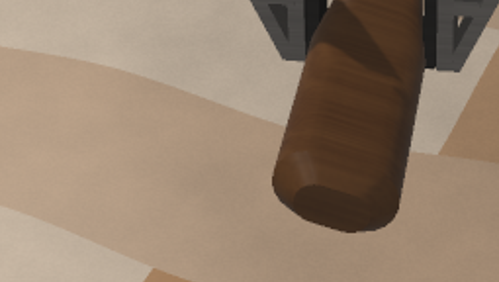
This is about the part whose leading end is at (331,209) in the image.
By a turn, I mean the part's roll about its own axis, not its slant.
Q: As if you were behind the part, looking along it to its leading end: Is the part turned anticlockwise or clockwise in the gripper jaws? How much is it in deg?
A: Anticlockwise, 15.8°
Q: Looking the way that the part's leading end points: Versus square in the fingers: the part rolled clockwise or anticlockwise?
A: Anticlockwise
